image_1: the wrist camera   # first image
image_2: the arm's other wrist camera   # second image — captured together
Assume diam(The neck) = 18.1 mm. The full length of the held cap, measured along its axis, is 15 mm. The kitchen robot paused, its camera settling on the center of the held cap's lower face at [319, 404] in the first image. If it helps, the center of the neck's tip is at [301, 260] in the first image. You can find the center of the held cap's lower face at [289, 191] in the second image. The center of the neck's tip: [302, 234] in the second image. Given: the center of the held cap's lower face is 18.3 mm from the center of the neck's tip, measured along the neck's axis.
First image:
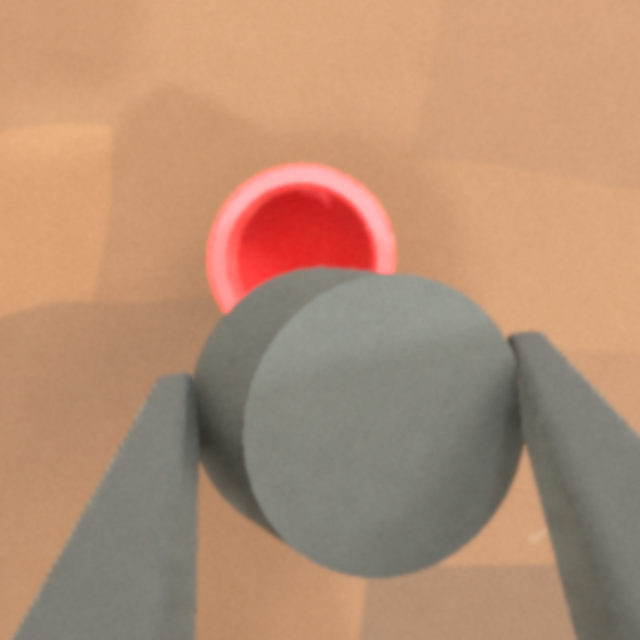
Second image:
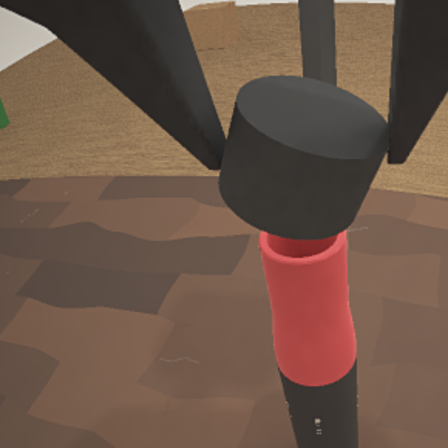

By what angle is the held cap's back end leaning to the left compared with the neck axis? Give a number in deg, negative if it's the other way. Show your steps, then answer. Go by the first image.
Leading end at [319, 404]
10 mm back along its center line: [363, 419]
If it were straight, that would be at [318, 418]
The difference has a component of 45.3 px to the right
At about 12.72 px/mm, that's 45.3 / 12.72 = 3.6 mm
Its back end leans asin(3.6 / 10) = 21° that way, so its leading end points to the left
Answer: -21
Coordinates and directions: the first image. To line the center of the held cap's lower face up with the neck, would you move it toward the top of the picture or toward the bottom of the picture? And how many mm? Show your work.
Leading end at [319, 404], neck at [301, 260]
Gap along the axis ≈ 18.3 mm
Pushed straight on, it lands at [321, 382]
Its miss has a component of 122.1 px toward the bottom of the picture
Scale that way ≈ 10.29 px/mm
Offset = 122.1 / 10.29 = 11.9 mm
Answer: up, 11.9 mm
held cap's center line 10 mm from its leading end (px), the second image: [306, 141]
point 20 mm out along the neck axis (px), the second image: [292, 148]
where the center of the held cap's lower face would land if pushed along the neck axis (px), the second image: [299, 273]
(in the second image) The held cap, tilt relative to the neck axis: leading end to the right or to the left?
left
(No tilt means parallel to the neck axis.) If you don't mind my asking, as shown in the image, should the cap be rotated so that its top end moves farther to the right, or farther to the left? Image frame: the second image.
Its top end should move 20° farther to the left.
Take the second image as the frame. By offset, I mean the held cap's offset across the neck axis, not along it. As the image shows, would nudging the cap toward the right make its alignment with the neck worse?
No
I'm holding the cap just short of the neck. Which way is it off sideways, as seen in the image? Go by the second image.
Left.
